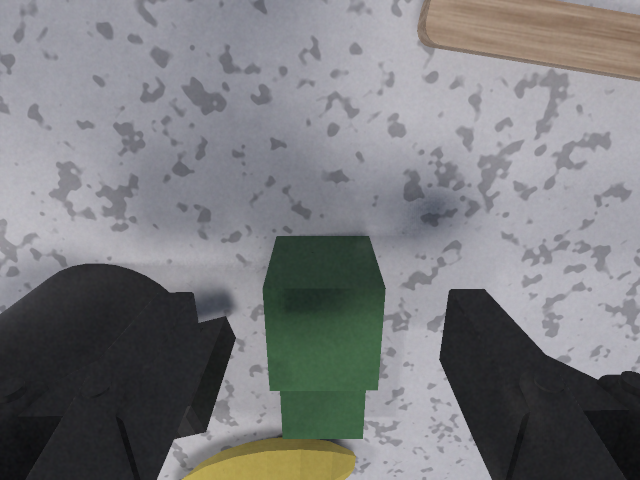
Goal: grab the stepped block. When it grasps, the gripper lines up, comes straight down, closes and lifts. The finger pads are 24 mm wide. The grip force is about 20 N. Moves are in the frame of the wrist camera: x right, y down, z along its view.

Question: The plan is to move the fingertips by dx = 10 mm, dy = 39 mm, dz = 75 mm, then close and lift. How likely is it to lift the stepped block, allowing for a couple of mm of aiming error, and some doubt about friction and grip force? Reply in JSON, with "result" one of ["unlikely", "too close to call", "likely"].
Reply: {"result": "too close to call"}
